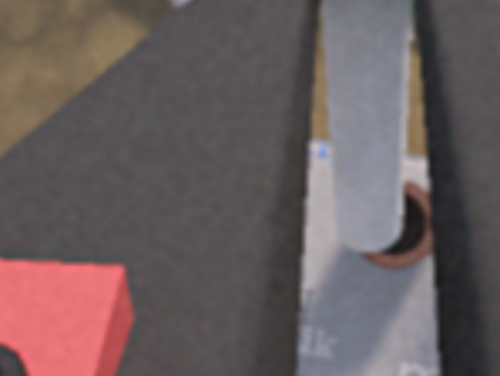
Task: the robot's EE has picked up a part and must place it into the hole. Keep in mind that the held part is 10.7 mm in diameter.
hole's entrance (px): (395, 223)
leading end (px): (368, 223)
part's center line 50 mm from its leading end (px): (367, 21)
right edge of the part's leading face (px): (401, 222)
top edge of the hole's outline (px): (394, 190)
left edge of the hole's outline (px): (362, 224)
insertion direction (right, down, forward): [0.08, 0.28, 0.96]

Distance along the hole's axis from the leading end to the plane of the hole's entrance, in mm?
Unclear when looking along the axis: about 0 to 11 mm. A side view would settle it.
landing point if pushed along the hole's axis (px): (369, 225)
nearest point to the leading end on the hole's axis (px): (395, 220)

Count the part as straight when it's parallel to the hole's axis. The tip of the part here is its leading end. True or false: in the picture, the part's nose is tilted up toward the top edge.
False

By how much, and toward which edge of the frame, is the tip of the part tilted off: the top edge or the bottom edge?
26° toward the bottom edge

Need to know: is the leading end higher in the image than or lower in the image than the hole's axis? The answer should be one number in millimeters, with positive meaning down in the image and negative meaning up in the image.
0.3
